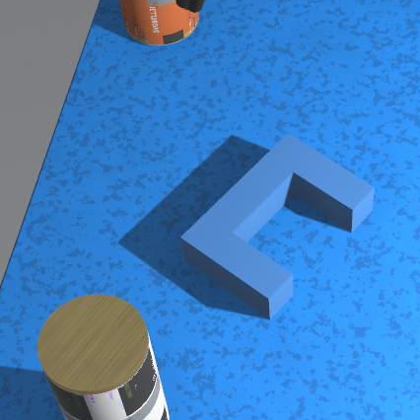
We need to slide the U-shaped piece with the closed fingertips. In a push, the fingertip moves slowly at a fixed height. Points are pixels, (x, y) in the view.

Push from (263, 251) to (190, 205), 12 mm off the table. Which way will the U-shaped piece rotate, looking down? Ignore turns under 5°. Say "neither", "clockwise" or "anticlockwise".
clockwise
